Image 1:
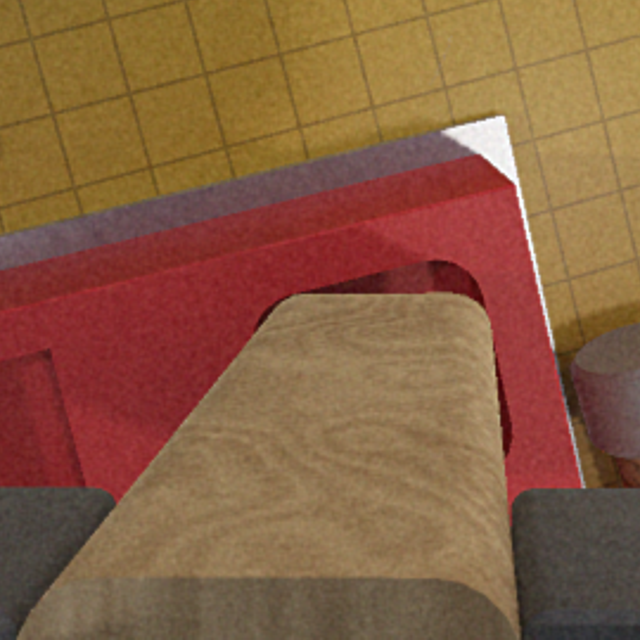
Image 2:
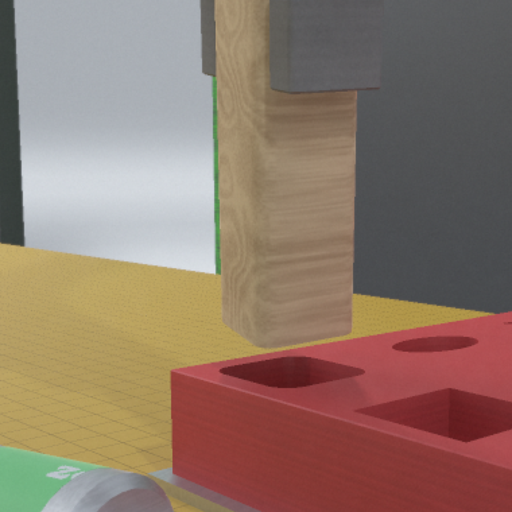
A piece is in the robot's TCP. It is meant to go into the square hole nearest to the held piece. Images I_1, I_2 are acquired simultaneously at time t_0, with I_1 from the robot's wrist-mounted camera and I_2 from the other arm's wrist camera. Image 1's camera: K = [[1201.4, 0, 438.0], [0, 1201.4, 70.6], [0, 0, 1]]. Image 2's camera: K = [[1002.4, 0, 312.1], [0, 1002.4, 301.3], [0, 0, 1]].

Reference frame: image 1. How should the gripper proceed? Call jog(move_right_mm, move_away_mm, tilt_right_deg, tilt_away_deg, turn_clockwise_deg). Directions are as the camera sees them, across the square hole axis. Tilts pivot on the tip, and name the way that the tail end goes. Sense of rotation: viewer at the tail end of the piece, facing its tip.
jog(0.9, 2.4, 8, 6, -13)
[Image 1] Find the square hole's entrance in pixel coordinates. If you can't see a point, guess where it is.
(384, 390)
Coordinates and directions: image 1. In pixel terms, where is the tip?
(379, 406)
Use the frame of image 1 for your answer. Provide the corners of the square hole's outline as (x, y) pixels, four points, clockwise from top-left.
(240, 307), (472, 248), (522, 469), (295, 532)
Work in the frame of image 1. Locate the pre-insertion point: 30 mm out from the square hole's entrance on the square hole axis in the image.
(412, 501)
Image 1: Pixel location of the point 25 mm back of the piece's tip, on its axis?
(358, 487)
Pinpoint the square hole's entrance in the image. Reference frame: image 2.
(291, 371)
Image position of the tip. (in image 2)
(286, 325)
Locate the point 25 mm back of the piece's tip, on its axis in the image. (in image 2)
(286, 217)
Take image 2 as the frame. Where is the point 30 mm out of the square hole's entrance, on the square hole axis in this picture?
(291, 240)
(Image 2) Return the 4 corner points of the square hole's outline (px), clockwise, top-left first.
(208, 370), (298, 354), (376, 372), (284, 390)
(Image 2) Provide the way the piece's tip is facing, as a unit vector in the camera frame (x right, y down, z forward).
[-0.01, 0.95, 0.31]
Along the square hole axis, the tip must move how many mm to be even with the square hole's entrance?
11 mm
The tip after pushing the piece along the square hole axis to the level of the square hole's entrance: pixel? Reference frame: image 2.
(286, 373)
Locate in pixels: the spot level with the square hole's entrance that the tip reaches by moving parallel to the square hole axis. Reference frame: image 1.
(371, 372)
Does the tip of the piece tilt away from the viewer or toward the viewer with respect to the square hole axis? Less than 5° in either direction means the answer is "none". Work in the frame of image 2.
Away
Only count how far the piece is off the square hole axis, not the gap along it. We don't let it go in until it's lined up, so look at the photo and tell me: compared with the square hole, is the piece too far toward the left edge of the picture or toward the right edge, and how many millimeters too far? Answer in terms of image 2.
Toward the left edge, 1 mm
